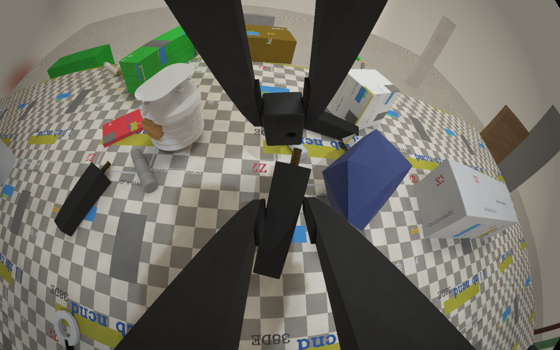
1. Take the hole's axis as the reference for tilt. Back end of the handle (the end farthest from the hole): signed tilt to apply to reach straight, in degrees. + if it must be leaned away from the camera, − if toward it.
-13.6°
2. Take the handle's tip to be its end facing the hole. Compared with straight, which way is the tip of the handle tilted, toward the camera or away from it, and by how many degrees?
Toward the camera, 13.6°
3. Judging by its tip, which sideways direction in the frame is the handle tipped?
Right
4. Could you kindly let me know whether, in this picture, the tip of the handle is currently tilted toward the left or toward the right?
The tip is tilted toward the right.
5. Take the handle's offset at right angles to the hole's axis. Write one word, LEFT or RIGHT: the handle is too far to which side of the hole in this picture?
RIGHT
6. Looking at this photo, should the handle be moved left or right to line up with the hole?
It should be moved left.
